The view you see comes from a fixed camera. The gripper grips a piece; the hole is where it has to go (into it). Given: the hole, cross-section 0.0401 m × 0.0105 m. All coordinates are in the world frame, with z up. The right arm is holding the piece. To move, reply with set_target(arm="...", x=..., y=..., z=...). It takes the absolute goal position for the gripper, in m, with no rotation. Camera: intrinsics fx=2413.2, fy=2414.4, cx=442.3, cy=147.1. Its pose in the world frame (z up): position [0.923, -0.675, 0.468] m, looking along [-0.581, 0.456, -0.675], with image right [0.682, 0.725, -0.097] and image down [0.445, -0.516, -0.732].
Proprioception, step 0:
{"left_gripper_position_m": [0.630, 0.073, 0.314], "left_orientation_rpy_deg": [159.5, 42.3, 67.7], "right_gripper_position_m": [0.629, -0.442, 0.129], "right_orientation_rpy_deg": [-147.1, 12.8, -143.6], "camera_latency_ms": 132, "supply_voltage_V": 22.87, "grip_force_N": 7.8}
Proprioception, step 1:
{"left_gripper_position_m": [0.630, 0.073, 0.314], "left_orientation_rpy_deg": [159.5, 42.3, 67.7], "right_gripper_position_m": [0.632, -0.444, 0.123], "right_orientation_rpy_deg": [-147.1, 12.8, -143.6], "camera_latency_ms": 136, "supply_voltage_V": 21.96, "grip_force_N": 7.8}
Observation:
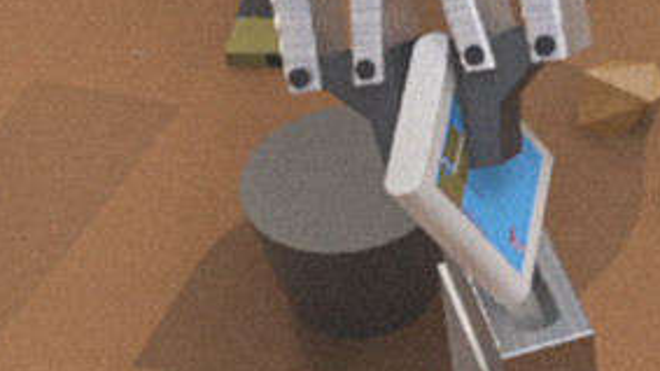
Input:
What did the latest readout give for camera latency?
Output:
136 ms

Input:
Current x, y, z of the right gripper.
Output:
[0.632, -0.444, 0.123]

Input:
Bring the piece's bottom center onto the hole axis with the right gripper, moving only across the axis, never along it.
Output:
set_target(arm="right", x=0.632, y=-0.448, z=0.123)
